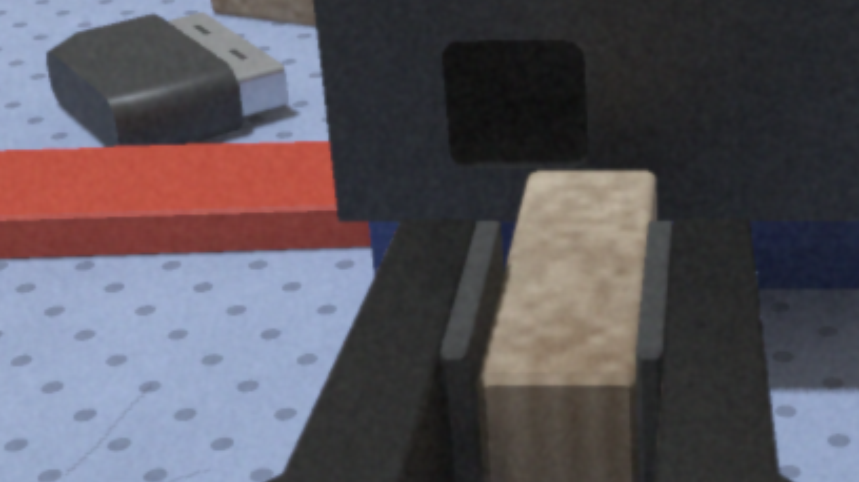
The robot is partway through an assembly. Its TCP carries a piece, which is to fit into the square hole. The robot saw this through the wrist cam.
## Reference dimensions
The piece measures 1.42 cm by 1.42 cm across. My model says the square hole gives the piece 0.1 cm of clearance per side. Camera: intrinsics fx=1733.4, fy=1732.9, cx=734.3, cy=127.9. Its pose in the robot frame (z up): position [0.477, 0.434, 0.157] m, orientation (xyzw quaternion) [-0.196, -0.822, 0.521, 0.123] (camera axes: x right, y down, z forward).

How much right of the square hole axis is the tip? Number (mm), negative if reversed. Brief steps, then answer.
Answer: Tip at (594, 226), square hole at (516, 105)
Gap along the axis ≈ 9.8 mm
Pushed straight in, it lands at (600, 186)
Its miss has a component of 99.0 px right
Scale that way ≈ 8.64 px/mm
Offset = 99.0 / 8.64 = 11.5 mm
Final answer: +11.5

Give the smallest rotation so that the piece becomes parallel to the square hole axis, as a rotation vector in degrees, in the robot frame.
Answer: [-2, 1, 0]

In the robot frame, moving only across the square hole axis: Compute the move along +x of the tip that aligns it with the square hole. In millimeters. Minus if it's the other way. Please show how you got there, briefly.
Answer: Move right ≈ -11.5 mm, along [-0.87, 0.44, -0.23]
Move farther from the camera ≈ -8.0 mm, along [0.21, -0.10, -0.97]
x: -11.5 × -0.87 + -8.0 × 0.21 = 8.3 mm
Final answer: +8.3

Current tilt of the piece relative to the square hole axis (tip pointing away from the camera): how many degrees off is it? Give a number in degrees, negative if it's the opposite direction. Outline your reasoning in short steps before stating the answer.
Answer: Tip at (594, 226)
30 mm back along its center line: (572, 362)
If it were straight, that would be at (571, 374)
The difference has a component of 11.8 px closer to the camera
At about 8.73 px/mm, that's 11.8 / 8.73 = 1.4 mm
Its back end leans asin(1.4 / 30) = 3° that way, so its tip points farther from the camera
Final answer: +3

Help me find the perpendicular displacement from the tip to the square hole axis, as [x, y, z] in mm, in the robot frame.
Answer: [8.3, -4.2, 10.5]

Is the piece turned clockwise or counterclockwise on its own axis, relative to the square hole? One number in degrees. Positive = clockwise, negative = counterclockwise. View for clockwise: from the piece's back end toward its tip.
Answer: 0

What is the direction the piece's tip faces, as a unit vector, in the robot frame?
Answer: [-0.44, -0.89, -0.04]

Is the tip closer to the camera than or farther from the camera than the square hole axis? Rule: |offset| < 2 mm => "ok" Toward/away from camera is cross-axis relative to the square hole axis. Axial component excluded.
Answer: farther

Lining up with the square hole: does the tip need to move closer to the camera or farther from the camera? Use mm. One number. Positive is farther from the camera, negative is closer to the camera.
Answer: -8.0

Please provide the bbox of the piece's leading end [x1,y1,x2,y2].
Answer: [535, 174, 651, 276]

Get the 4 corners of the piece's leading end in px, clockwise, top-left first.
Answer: (535, 175), (648, 174), (651, 275), (540, 276)

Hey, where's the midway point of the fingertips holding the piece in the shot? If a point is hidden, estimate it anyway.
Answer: (578, 304)

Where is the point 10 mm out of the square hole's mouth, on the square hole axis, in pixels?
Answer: (505, 143)

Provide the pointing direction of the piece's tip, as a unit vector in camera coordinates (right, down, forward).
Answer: [-0.01, -0.39, 0.92]

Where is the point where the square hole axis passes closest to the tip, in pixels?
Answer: (506, 142)
